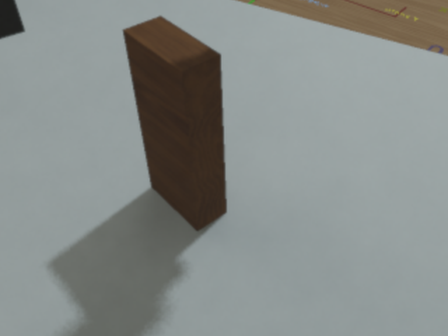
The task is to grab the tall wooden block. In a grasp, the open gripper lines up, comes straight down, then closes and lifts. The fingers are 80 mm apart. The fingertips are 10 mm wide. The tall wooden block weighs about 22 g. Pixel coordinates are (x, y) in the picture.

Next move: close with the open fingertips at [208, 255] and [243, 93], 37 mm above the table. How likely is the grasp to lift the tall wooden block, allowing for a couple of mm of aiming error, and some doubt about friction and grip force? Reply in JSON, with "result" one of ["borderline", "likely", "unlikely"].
{"result": "unlikely"}
